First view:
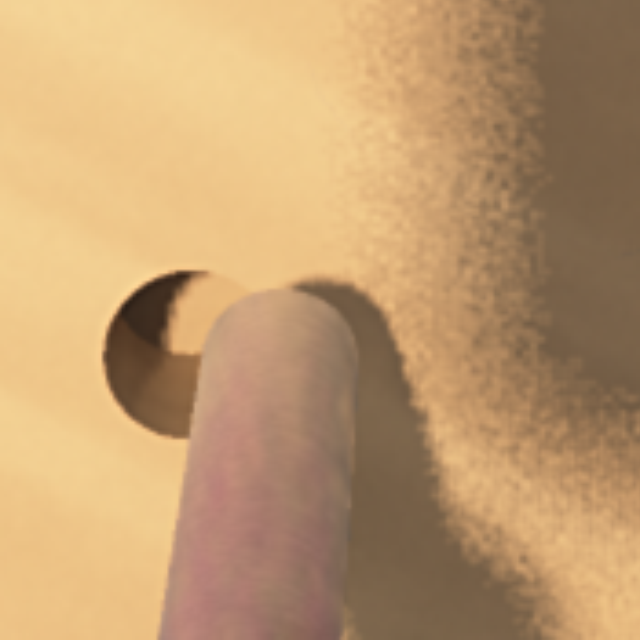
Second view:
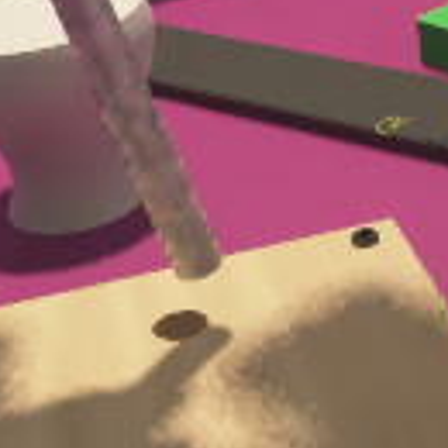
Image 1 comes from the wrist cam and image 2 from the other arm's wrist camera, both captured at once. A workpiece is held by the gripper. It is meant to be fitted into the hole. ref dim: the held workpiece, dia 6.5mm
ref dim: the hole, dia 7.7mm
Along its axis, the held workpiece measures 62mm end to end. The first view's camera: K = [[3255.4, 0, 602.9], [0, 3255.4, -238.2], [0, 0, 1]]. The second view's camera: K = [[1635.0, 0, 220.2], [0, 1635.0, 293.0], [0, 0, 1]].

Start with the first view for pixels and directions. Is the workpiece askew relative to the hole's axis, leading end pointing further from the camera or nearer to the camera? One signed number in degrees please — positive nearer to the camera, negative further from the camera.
11
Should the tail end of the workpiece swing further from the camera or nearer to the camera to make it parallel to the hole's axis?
Nearer
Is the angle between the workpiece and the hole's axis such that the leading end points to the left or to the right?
Right
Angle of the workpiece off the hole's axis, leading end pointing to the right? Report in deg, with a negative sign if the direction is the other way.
5
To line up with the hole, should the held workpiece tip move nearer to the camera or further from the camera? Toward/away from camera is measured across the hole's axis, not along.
Further
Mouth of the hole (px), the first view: (190, 355)
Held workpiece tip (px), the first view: (280, 359)
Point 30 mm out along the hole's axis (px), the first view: (190, 588)
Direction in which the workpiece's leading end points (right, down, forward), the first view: [-0.05, -0.28, 0.96]
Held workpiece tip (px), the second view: (199, 266)
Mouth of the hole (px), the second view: (180, 325)
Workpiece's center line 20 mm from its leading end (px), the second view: (141, 136)
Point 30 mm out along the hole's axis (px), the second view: (138, 118)
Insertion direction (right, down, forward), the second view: [0.16, 0.86, 0.48]
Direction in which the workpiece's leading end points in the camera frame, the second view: [0.35, 0.79, 0.51]
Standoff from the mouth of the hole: 9.1 mm
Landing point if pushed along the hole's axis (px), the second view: (211, 326)
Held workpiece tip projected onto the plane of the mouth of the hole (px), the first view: (274, 303)
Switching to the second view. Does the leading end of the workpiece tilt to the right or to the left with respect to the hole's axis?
Right
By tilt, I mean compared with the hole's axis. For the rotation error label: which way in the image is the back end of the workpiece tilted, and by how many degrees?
Left, 12°
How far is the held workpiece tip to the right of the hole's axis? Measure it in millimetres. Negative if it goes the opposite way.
3.9
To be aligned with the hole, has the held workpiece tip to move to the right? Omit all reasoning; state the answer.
No
